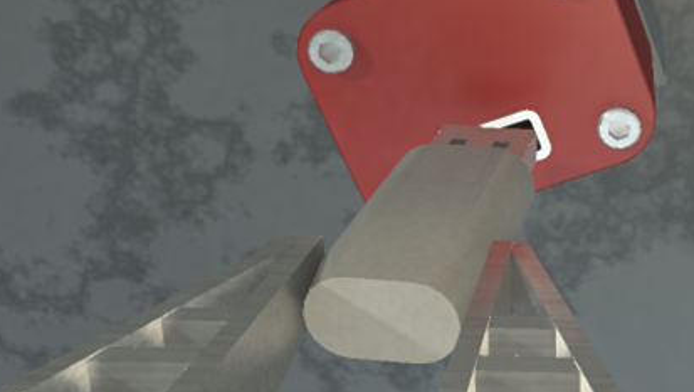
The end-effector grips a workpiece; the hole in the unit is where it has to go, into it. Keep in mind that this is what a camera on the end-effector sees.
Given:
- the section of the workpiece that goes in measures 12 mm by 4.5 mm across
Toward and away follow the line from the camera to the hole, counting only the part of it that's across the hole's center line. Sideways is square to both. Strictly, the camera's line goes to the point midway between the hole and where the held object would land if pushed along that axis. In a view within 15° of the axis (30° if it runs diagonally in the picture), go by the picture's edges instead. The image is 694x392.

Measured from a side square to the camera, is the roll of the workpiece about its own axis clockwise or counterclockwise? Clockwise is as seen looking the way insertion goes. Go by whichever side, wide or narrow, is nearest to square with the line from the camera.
counterclockwise
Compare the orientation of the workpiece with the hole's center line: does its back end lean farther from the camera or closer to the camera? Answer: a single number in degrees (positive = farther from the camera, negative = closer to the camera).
4
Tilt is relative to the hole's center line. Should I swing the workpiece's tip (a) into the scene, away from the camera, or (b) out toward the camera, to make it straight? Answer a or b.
a
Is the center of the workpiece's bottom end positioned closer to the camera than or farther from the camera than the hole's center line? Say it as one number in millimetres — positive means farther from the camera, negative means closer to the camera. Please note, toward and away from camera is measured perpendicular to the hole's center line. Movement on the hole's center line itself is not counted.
-4.1
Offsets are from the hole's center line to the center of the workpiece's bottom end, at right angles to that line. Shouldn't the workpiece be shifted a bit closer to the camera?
No
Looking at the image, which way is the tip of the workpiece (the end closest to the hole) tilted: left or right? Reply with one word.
right
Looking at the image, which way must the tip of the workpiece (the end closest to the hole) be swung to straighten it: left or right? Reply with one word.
left
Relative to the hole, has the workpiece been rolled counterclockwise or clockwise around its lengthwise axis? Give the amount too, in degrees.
21 degrees clockwise
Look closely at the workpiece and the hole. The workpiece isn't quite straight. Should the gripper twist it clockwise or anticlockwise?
anticlockwise
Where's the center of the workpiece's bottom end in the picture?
(490, 142)
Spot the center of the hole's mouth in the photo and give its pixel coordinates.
(494, 147)
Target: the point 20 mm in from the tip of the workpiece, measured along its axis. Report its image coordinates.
(448, 212)
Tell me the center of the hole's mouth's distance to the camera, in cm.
14.0 cm
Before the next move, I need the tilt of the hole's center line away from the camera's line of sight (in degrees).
22
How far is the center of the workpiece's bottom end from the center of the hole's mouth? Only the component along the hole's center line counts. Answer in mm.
8.8 mm
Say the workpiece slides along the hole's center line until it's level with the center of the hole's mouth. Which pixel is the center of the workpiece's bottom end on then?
(499, 120)
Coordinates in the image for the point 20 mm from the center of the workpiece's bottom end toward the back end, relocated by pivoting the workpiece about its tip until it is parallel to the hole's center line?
(466, 207)
